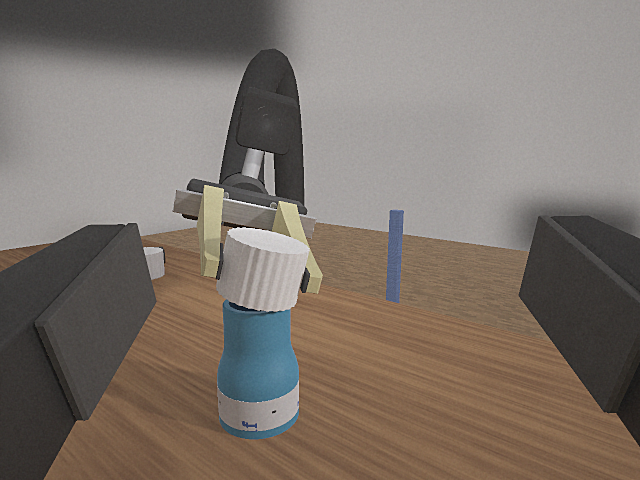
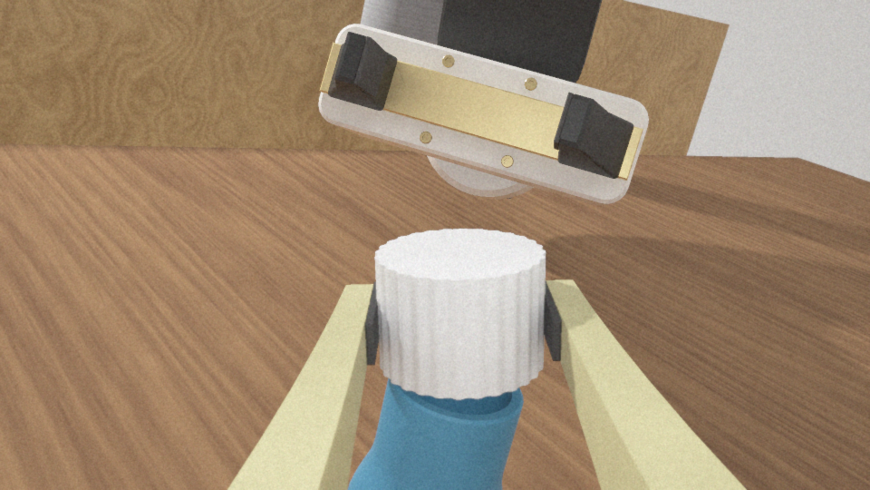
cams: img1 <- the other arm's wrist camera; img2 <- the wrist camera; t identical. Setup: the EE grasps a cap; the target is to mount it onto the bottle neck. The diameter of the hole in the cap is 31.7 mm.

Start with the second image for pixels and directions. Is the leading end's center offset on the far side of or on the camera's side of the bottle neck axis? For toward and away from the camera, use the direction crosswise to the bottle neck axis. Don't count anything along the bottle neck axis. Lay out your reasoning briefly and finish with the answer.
The second image: leading end at (461, 360), bottle neck at (457, 382)
The first image: leading end at (256, 293), bottle neck at (256, 301)
Let g be the gap along the axis, d the offset away from the second image's camera, and s the offset to the right in the second image
s ≈ -0.3 mm
In the second image it looks 4.8 mm out along the axis: 0.87 g + 0.49 d = 4.8
In the first image it looks 3.4 mm out along the axis: 0.94 g - 0.35 d + 0.03 s = 3.4
Solving: g = 4.4 mm, d = 2.0 mm
Answer: far side
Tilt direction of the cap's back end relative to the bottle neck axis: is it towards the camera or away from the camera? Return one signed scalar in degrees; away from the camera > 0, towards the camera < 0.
1
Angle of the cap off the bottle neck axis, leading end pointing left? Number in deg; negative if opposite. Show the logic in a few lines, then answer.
Leading end at (461, 360)
20 mm back along its center line: (460, 273)
If it were straight, that would be at (482, 277)
The difference has a component of 22.4 px left
At about 4.76 px/mm, that's 22.4 / 4.76 = 4.7 mm
Its back end leans asin(4.7 / 20) = 14° that way, so its leading end points right
Answer: -14
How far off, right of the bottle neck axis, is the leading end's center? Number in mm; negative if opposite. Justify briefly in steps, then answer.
Leading end at (461, 360), bottle neck at (457, 382)
Gap along the axis ≈ 4.4 mm
Pushed straight on, it lands at (457, 377)
Its miss has a component of 1.4 px left
Scale that way ≈ 4.58 px/mm
Offset = 1.4 / 4.58 = 0.3 mm
Answer: -0.3
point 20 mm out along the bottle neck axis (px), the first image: (255, 257)
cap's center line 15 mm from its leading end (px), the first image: (264, 261)
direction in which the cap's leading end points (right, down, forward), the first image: [-0.24, 0.95, 0.21]
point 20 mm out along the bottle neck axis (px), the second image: (478, 299)
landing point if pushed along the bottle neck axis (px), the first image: (257, 302)
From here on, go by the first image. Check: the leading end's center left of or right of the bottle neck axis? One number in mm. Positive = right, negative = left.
0.2
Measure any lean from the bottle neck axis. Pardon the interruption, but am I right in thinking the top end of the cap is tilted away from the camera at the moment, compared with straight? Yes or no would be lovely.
No
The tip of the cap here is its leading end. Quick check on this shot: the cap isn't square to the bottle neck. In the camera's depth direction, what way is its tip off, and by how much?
Away from the camera, 2°
